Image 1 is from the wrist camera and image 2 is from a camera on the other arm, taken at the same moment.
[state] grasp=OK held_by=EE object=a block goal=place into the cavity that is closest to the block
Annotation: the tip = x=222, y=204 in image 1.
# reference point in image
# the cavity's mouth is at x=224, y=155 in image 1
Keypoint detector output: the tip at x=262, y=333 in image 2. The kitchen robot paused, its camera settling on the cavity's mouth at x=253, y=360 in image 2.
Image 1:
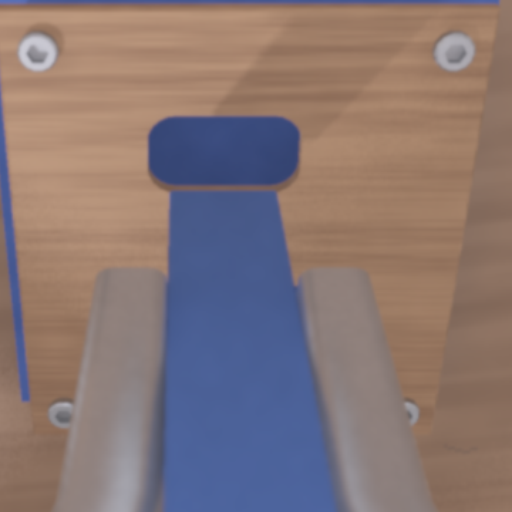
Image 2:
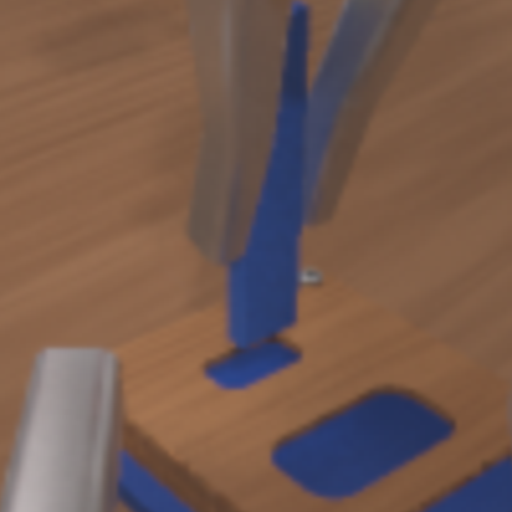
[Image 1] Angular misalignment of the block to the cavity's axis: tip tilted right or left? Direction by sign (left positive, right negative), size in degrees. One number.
0
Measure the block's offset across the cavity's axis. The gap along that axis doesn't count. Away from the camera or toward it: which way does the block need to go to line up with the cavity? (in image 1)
toward
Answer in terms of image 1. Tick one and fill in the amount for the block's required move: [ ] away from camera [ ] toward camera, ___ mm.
Toward camera, 3 mm
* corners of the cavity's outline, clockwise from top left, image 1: x=146, y=116, x=303, y=115, x=298, y=192, x=148, y=192
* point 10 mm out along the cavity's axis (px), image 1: x=227, y=189
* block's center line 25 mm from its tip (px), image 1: x=231, y=315
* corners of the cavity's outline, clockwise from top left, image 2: x=193, y=366, x=274, y=329, x=312, y=354, x=231, y=394
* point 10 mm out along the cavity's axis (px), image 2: x=254, y=318
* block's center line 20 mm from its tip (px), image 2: x=265, y=243
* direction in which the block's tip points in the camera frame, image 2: [-0.02, 0.86, 0.50]
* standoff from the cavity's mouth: 8 mm
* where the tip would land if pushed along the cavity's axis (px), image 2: x=261, y=368
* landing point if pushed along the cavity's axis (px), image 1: x=220, y=174
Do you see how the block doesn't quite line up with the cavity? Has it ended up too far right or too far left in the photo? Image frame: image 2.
It's ended up too far right.
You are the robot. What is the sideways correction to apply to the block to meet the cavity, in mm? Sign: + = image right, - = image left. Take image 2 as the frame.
-2 mm
